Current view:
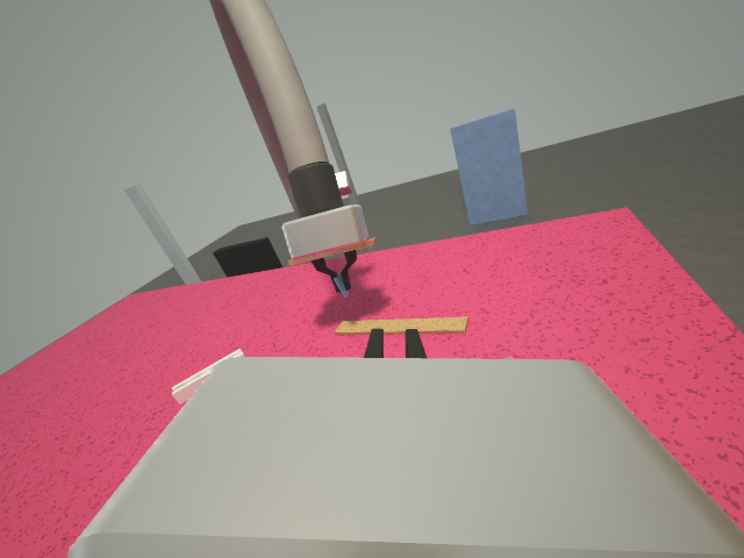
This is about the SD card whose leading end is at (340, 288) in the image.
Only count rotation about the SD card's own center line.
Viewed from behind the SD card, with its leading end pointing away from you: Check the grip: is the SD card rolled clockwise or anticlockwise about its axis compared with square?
Clockwise

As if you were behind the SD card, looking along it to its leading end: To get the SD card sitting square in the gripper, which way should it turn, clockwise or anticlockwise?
Anticlockwise

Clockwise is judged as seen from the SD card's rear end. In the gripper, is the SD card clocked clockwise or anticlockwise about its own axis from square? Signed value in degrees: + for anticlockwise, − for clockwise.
-16

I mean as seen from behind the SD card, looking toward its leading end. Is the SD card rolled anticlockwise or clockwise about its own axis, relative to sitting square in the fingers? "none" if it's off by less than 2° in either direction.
Clockwise
